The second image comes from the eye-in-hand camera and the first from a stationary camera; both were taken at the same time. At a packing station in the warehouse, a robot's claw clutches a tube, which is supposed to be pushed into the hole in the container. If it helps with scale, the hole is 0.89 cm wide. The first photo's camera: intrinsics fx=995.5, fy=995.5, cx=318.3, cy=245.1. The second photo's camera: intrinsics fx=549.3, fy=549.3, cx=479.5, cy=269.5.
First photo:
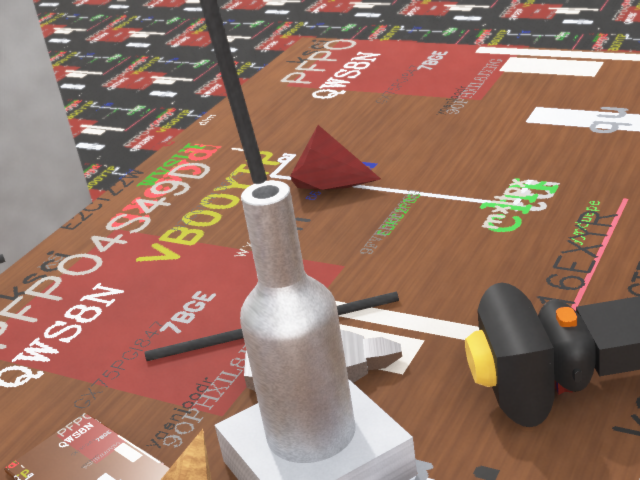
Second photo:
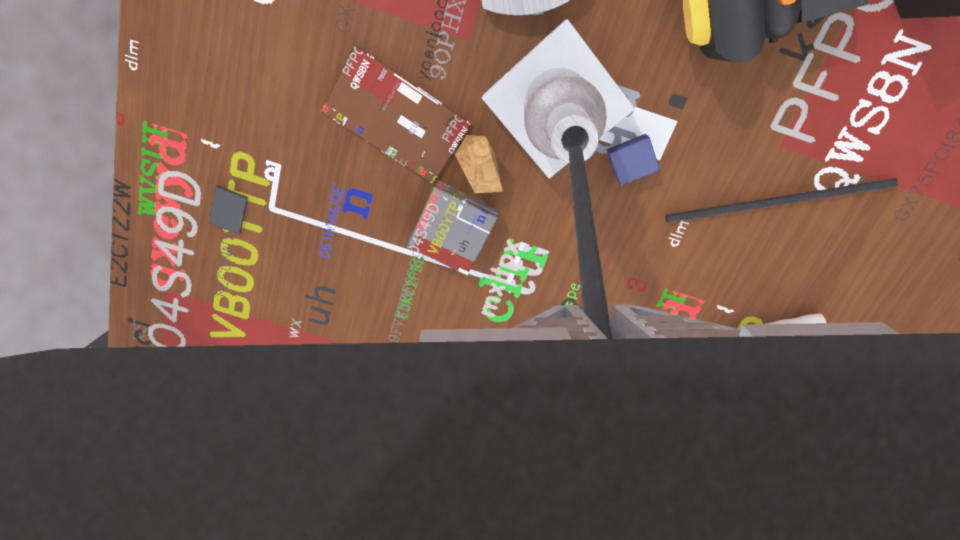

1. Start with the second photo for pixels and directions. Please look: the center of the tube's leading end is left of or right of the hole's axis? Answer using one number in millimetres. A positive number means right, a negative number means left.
0
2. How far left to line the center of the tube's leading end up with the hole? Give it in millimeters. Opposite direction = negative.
0
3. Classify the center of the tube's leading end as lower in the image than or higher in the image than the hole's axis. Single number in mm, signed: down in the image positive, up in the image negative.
3
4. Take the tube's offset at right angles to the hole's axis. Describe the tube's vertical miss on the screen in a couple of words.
Too far down
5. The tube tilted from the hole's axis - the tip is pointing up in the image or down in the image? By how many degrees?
Up, 9 deg
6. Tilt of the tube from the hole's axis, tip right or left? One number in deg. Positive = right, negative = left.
2
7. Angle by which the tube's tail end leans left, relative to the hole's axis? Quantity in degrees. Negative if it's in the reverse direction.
2
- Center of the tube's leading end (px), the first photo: [259, 179]
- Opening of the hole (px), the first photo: [265, 192]
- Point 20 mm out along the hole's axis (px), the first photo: [254, 133]
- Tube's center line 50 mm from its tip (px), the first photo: [217, 34]
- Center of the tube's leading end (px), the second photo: [575, 153]
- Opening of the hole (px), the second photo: [575, 139]
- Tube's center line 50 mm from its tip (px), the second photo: [585, 226]
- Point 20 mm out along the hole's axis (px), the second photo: [580, 151]
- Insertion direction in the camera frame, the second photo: [0.07, -0.40, 0.92]
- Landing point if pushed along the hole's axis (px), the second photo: [574, 149]
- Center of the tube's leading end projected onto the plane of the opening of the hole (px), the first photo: [263, 196]
